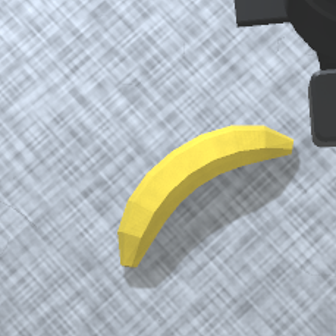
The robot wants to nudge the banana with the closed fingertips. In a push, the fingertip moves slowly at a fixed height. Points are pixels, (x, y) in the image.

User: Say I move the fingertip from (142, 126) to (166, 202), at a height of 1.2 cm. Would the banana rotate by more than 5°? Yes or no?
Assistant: Yes
